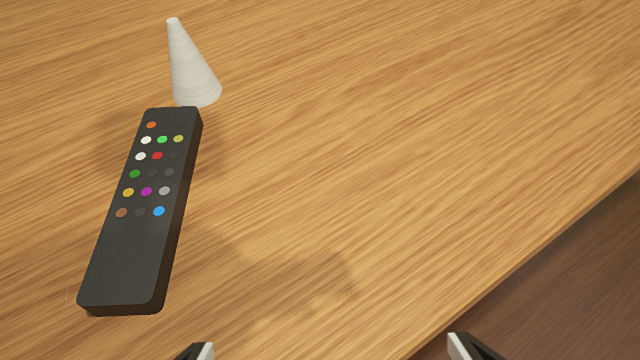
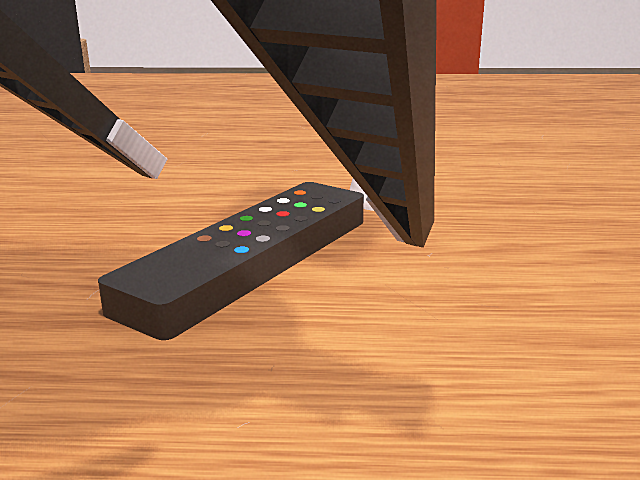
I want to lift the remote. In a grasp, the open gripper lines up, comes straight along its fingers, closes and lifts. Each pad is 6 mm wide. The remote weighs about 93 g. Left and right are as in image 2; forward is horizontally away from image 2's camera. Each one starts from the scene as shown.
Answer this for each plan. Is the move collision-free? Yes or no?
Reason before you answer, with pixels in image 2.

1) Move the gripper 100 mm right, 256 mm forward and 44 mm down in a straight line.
Path of the gripper's tip: (269, 195) to (468, 117)
Height above the table: 98 mm to 54 mm
After 262 mm, a finger hits the plastic cone at (393, 109).
Answer: No

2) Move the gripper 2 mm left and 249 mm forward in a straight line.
Path of the gripper's tip: (269, 195) to (294, 42)
Height above the table: 98 mm to 98 mm
Nothing is in the way.
Answer: Yes

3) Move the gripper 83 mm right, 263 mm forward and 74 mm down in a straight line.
Path of the gripper's tip: (269, 195) to (435, 162)
Height above the table: 98 mm to 24 mm
After 251 mm, a finger hits the plastic cone at (371, 148).
Answer: No
